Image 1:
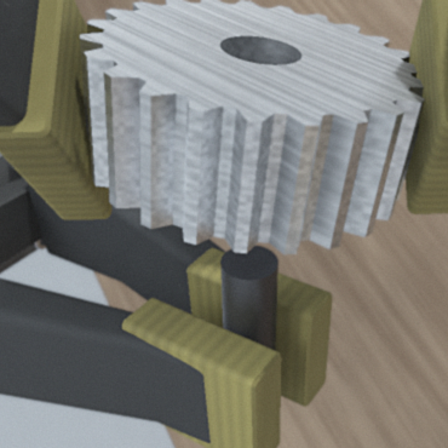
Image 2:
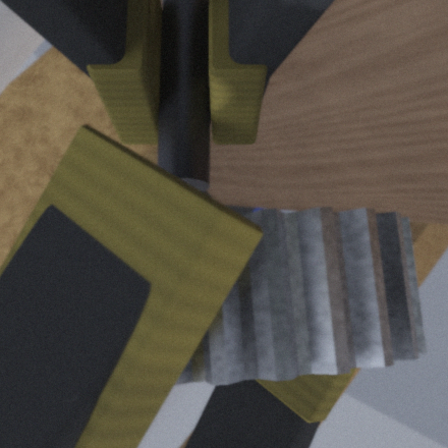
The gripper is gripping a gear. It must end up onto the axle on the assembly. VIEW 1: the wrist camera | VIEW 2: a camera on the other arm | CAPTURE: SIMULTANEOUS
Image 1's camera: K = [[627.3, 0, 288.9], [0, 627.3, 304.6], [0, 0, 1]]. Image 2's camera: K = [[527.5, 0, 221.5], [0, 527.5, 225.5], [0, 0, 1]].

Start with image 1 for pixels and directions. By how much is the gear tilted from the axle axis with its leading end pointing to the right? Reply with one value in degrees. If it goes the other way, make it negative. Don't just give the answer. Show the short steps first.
Leading end at (248, 165)
10 mm back along its center line: (255, 102)
If it were straight, that would be at (248, 102)
The difference has a component of 7.0 px to the right
At about 6.99 px/mm, that's 7.0 / 6.99 = 1.0 mm
Its rear end leans asin(1.0 / 10) = 6° that way, so its leading end points to the left
=> -6

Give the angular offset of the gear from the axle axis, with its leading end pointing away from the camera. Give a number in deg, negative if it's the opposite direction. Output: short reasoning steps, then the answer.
If it were straight, the gear would be seen about 61° from end-on
It's seen about 63° from end-on
Its rear end leans 63 - 61 = 2° further from the camera, so its leading end points nearer to the camera
=> -2

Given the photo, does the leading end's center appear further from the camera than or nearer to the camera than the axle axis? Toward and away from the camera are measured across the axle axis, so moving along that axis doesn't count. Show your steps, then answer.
Image 1: leading end at (248, 165), axle at (249, 261)
Image 2: leading end at (241, 239), axle at (183, 186)
Let g be the gap along the axis, d the offset away from image 1's camera, and s the offset to the right in image 1
s ≈ -0.1 mm
In image 1 it looks 14.8 mm out along the axis: 0.79 g + 0.61 d = 14.8
In image 2 it looks 7.5 mm out along the axis: 0.96 g - 0.18 d + 0.23 s = 7.5
Solving: g = 10.0 mm, d = 11.4 mm
=> Further
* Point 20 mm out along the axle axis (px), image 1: (249, 139)
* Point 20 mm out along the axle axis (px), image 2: (180, 309)
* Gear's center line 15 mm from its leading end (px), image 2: (250, 342)
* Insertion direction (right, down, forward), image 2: [0.01, -0.98, 0.22]
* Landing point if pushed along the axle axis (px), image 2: (241, 174)
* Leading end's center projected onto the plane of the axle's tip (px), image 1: (248, 219)
